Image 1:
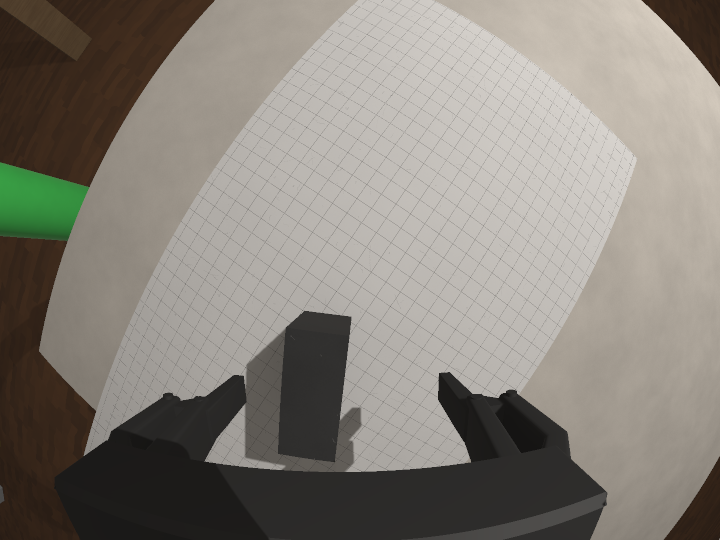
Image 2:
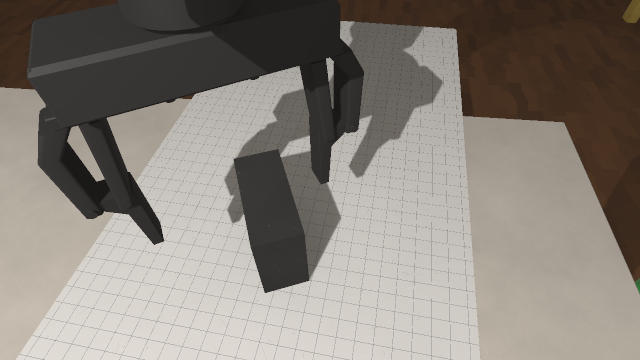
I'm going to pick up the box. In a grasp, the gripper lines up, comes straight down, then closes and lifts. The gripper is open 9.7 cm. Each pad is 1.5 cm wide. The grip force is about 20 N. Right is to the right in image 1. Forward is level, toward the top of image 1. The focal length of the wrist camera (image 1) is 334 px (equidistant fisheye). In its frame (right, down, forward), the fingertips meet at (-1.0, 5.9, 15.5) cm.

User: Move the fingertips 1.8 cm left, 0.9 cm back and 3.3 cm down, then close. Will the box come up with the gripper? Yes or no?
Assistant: Yes
